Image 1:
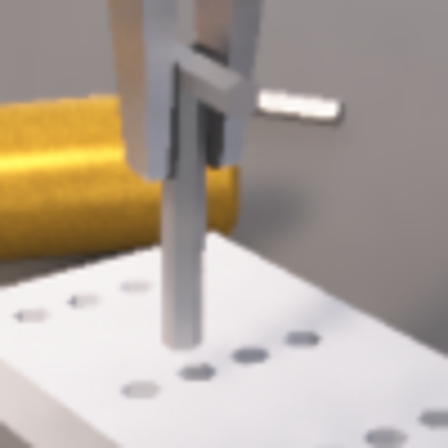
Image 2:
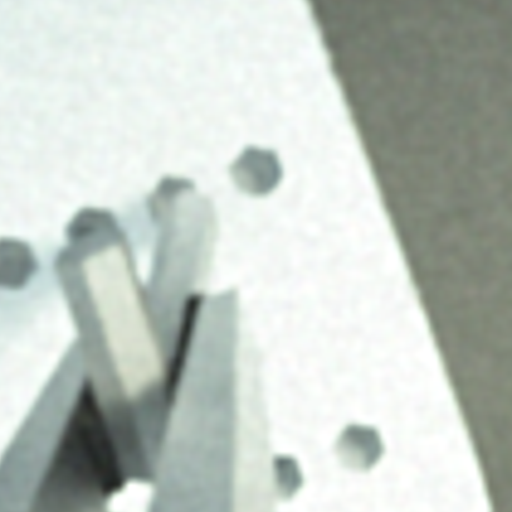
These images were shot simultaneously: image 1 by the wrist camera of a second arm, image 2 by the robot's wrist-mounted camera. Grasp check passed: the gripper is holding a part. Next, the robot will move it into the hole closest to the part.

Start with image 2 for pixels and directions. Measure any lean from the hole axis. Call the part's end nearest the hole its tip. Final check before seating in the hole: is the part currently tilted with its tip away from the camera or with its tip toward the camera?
It is tilted with its tip 1.5° away from the camera.
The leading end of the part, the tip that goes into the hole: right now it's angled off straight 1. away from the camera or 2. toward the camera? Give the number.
1
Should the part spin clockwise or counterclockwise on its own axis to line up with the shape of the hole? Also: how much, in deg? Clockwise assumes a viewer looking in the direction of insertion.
counterclockwise, 1.6°
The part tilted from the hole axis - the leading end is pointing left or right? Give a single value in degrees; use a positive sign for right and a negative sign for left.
2.7
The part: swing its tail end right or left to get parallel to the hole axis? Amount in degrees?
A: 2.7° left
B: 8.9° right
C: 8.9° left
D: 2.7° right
D
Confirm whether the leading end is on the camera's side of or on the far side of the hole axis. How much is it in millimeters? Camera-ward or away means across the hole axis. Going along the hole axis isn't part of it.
camera's side, 1.0 mm
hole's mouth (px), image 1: (196, 372)
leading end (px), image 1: (181, 344)
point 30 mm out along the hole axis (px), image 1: (190, 187)
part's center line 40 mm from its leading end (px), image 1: (185, 92)
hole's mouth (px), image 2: (174, 201)
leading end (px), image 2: (192, 214)
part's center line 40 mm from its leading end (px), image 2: (153, 401)
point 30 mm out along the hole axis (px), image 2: (157, 334)
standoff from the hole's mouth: 5.3 mm
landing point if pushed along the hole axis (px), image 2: (194, 195)
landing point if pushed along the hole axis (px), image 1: (183, 376)
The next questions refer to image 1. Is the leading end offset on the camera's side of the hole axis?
yes
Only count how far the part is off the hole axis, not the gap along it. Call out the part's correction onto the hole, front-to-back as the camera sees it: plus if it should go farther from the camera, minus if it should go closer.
+1.2 mm
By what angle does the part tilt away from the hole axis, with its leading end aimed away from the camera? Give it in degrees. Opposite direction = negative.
1.3
